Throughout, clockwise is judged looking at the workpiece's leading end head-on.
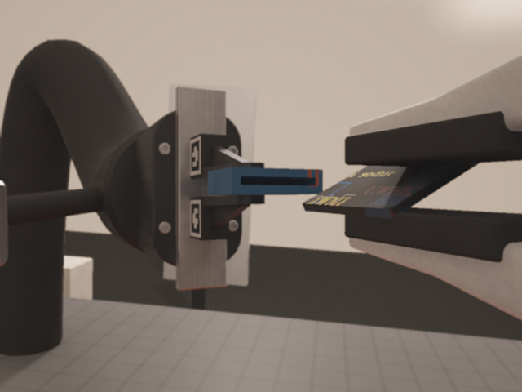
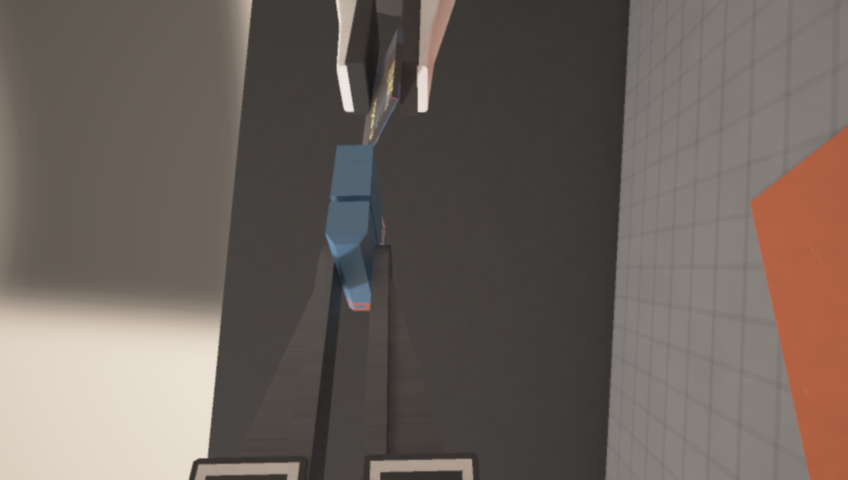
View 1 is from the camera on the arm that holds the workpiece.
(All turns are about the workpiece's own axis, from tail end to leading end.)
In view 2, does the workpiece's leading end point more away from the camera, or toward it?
Toward
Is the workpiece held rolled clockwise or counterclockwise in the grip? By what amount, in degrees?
26° clockwise
